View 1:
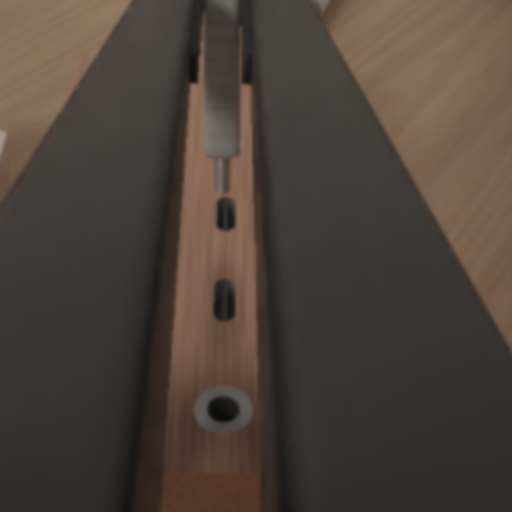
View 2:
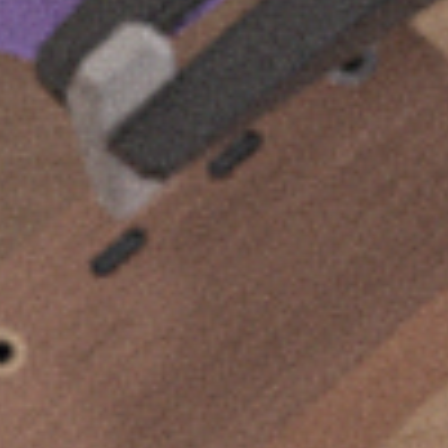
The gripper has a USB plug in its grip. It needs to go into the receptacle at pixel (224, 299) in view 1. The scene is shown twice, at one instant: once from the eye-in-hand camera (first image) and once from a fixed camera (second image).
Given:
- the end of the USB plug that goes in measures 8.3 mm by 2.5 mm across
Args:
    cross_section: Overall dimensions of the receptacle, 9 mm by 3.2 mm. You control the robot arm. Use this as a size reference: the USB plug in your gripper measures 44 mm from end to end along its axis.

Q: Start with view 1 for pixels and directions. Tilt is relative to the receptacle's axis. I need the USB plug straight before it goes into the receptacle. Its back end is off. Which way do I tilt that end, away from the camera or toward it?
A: Toward the camera.
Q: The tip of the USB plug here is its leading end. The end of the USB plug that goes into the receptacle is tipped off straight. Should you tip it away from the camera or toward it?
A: away
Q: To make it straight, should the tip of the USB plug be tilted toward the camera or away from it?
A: The tip should be tilted 9° away from the camera.
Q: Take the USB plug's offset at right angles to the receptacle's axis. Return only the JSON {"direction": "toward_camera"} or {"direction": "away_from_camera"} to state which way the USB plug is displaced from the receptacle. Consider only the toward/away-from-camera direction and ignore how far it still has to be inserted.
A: {"direction": "away_from_camera"}
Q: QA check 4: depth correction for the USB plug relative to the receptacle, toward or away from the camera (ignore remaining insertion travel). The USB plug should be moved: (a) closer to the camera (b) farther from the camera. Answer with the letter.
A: a
